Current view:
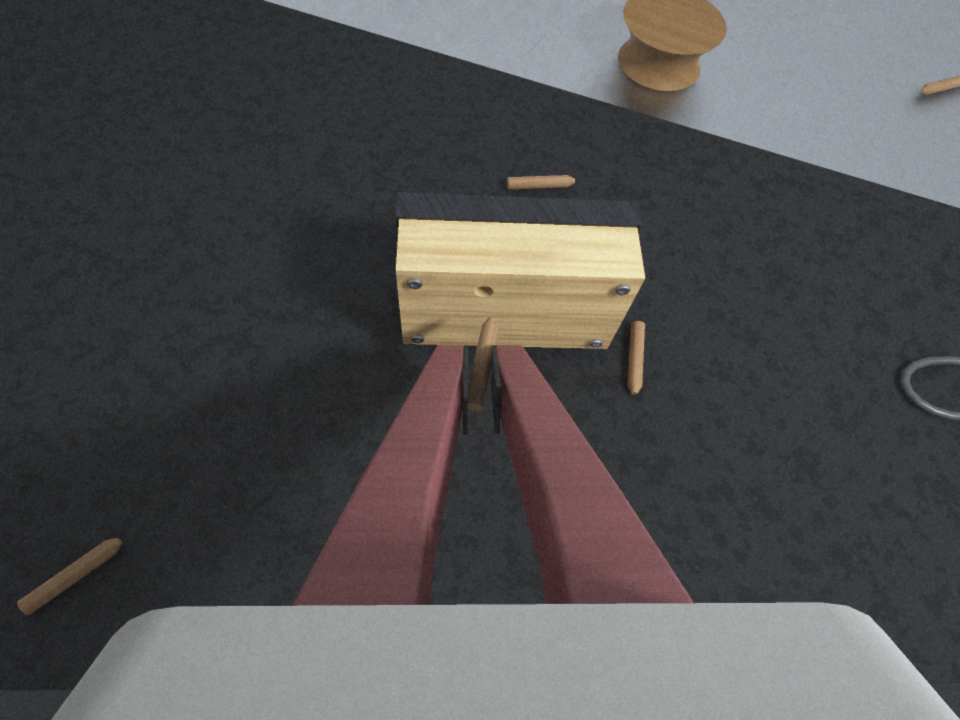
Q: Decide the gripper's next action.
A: Tilt the held peg's rear end 11° right, pivoting on its tip. Shift the held peg 2 mm left and 1 mm toward the camera. Then push it straight in.
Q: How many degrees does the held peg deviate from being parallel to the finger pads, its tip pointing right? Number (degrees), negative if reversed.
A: 11
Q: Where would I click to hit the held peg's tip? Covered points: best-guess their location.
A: [491, 318]
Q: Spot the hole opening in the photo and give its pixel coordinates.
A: [483, 291]
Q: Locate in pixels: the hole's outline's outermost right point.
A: [493, 291]
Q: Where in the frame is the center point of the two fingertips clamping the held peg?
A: [479, 366]
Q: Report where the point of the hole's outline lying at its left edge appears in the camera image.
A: [474, 291]
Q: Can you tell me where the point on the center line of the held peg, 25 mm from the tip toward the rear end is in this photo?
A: [477, 391]
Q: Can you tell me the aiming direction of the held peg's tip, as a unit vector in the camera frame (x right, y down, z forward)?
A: [0.18, -0.88, 0.45]
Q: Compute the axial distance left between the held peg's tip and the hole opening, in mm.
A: 9 mm
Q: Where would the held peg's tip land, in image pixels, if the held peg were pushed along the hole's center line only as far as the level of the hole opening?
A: [491, 293]
